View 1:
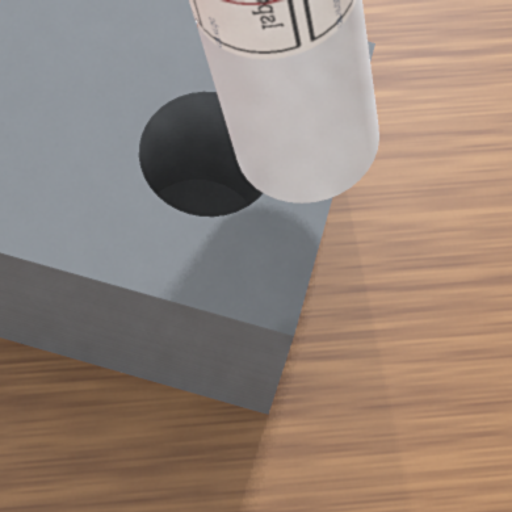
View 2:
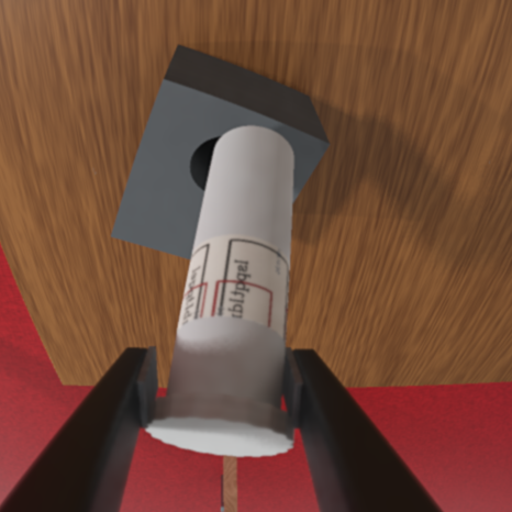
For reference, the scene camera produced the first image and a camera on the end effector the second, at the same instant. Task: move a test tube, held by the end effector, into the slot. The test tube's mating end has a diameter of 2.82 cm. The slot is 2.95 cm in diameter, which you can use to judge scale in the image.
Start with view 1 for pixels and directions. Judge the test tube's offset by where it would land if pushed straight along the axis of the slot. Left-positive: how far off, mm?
-19 mm
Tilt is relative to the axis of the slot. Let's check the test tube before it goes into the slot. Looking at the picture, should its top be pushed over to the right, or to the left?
Right
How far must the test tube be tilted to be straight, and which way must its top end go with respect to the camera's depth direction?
3.0 degrees, top end toward the camera
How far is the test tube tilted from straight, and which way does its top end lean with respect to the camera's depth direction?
3.0 degrees, top end away from the camera
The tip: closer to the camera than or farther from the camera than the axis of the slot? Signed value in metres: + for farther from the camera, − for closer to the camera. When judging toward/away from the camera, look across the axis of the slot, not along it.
-0.005
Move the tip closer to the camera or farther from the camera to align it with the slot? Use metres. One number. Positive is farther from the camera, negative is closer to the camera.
0.005
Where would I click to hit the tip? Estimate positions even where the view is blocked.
(307, 142)
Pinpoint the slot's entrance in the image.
(208, 153)
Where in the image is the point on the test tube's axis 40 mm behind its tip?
(281, 20)
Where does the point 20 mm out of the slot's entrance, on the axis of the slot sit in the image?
(213, 108)
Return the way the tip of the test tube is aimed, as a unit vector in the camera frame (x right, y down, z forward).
[0.19, 0.42, 0.89]
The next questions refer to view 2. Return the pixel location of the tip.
(253, 155)
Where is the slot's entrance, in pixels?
(225, 167)
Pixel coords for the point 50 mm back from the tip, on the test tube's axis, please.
(239, 269)
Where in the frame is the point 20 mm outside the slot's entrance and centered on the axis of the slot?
(225, 193)
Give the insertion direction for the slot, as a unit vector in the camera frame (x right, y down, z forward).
[-0.02, -0.76, 0.64]
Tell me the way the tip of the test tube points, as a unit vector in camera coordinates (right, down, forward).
[0.10, -0.88, 0.47]
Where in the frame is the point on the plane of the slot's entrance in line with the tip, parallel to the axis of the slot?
(251, 130)
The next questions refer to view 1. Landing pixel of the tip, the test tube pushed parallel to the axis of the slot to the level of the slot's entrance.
(295, 189)
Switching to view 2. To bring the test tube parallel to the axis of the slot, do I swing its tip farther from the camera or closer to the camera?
farther
